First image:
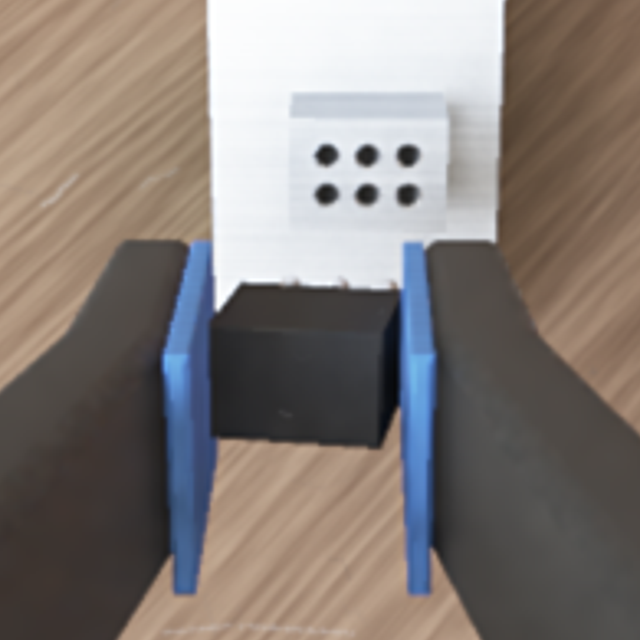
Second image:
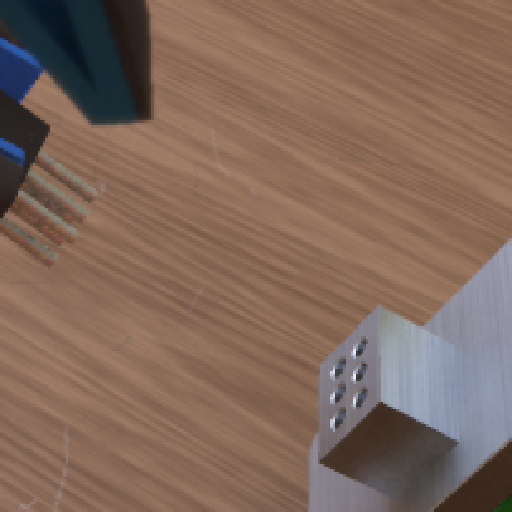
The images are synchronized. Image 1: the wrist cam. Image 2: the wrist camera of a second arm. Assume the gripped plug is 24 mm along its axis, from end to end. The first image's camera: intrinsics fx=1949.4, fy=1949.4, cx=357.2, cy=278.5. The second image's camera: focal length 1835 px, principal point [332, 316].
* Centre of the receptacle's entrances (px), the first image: [367, 176]
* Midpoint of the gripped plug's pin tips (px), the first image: [340, 309]
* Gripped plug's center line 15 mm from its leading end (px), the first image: [312, 355]
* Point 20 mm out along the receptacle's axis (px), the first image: [368, 227]
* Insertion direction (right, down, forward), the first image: [0.00, -0.34, 0.94]
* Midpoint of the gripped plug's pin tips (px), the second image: [73, 229]
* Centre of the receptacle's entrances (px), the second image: [349, 382]
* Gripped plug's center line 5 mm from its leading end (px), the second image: [43, 207]
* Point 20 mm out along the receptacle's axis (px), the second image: [229, 320]
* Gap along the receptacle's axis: 44 mm
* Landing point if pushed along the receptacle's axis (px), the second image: [345, 371]
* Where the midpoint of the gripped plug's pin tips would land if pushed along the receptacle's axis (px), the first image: [343, 182]
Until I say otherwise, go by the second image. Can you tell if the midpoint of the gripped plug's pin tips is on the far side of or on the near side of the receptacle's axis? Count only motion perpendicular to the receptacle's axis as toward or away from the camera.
Far side
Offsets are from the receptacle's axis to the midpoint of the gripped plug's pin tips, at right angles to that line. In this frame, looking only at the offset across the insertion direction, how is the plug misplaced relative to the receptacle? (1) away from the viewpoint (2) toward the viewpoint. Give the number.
1
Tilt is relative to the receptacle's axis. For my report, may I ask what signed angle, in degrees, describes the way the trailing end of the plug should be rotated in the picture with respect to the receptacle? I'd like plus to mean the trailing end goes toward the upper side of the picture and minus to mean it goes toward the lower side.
-9°
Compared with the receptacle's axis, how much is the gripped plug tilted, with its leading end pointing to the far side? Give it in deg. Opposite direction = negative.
-6
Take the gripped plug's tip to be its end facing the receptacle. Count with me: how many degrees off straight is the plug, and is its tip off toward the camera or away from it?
6 degrees, toward the camera.
